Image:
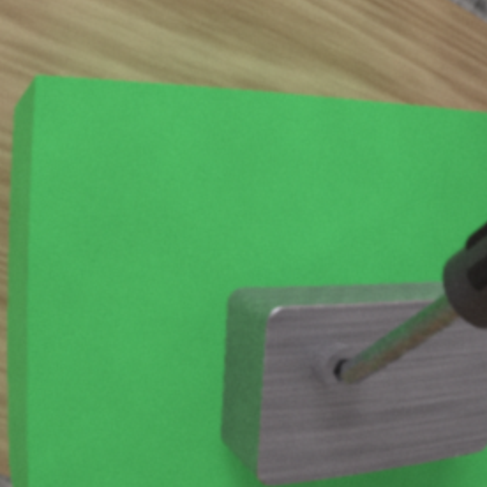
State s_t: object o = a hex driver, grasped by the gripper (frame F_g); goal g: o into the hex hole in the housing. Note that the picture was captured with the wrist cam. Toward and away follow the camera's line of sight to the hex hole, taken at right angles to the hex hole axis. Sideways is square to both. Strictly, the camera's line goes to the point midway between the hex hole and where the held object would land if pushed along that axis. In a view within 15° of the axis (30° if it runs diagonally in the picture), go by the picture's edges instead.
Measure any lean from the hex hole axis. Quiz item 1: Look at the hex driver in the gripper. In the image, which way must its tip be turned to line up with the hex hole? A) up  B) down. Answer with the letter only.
A

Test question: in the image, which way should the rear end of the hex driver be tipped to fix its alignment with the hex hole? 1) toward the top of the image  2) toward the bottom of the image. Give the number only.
2

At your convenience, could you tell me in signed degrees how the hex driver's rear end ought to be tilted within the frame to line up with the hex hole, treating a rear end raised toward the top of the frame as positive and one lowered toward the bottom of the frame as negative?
-33°
